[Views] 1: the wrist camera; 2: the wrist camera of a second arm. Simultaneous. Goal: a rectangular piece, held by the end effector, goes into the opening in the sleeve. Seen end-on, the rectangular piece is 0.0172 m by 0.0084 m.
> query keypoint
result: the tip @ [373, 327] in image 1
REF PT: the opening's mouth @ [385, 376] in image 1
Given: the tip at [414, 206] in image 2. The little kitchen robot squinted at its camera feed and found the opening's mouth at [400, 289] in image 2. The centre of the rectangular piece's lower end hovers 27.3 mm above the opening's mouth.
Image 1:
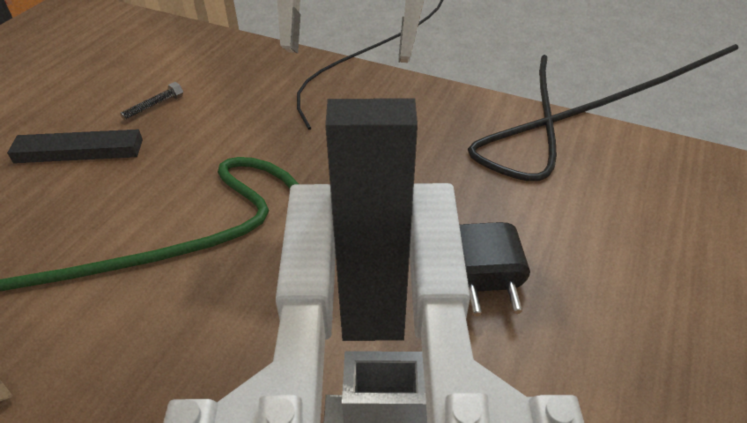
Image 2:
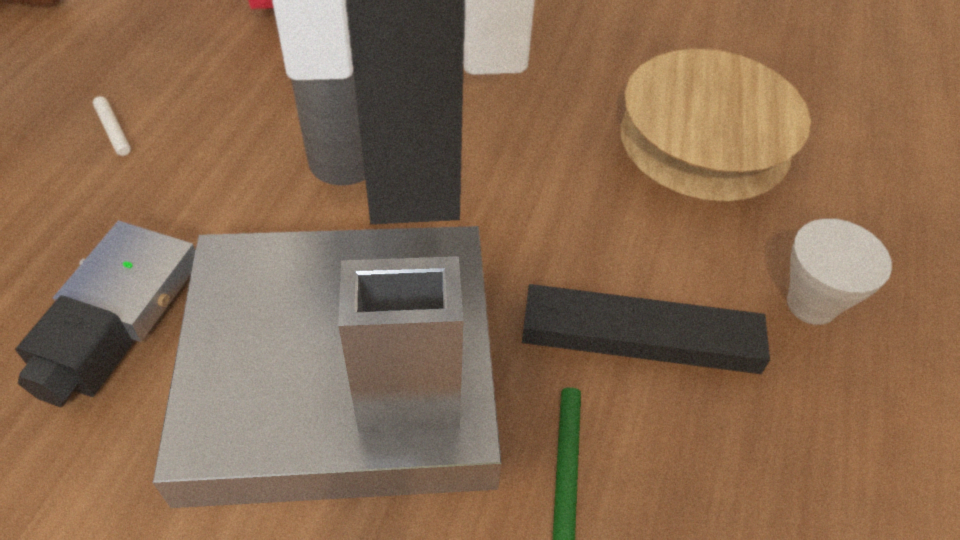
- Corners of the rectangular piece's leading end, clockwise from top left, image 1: [343, 315], [402, 315], [404, 340], [342, 341]
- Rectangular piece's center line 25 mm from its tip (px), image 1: [372, 272]
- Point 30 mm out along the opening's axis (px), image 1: [386, 323]
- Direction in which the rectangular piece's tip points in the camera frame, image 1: [0.00, 0.70, 0.72]
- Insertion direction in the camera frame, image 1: [0.00, 0.70, 0.72]
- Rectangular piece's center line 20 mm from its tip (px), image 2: [411, 128]
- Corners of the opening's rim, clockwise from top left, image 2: [357, 273], [442, 270], [444, 307], [356, 310]
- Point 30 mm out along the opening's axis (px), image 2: [393, 196]
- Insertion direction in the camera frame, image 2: [-0.04, 0.61, 0.79]
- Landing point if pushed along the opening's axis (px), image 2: [418, 289]
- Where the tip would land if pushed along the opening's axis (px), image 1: [373, 375]
